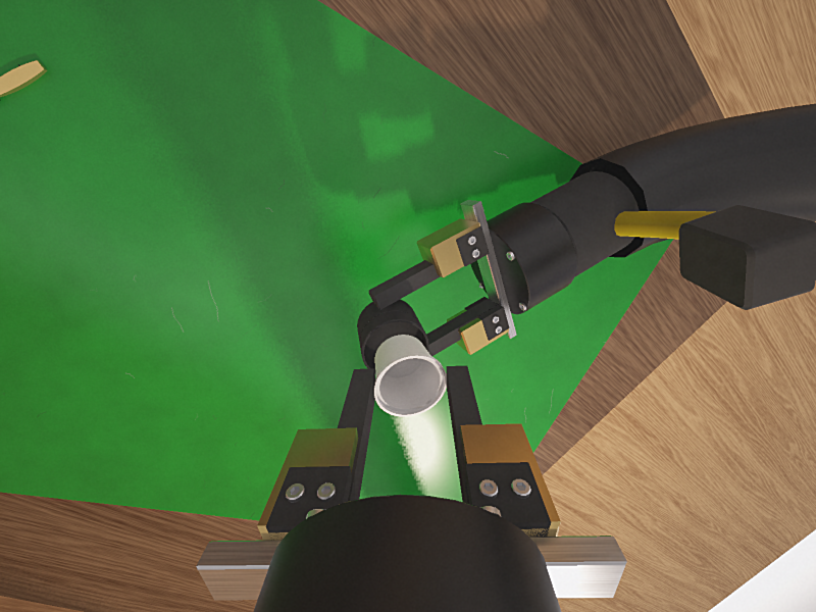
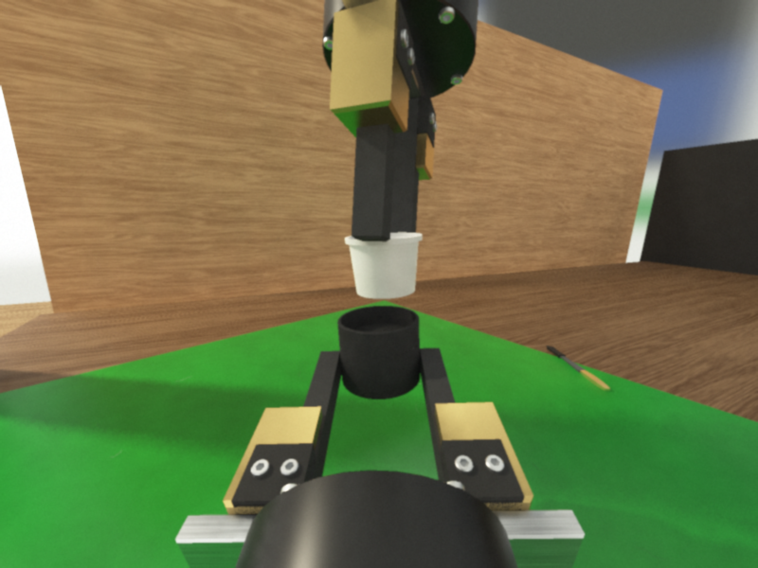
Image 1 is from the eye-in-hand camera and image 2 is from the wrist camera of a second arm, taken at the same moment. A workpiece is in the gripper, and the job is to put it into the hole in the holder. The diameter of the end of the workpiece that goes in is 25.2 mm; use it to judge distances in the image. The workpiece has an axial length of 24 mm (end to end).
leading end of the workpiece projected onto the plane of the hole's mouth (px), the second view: [387, 318]
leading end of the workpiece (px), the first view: [400, 357]
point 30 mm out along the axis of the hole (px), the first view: [408, 385]
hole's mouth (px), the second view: [378, 317]
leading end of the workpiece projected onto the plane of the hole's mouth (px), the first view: [395, 343]
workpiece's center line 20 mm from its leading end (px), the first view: [409, 382]
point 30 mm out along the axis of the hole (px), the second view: [374, 251]
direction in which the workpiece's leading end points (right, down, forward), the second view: [0.05, 0.97, 0.24]
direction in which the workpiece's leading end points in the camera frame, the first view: [-0.22, -0.41, 0.88]
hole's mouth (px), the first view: [396, 350]
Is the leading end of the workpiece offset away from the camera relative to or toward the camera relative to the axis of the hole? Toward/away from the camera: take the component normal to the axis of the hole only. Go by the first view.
toward
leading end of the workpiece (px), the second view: [385, 290]
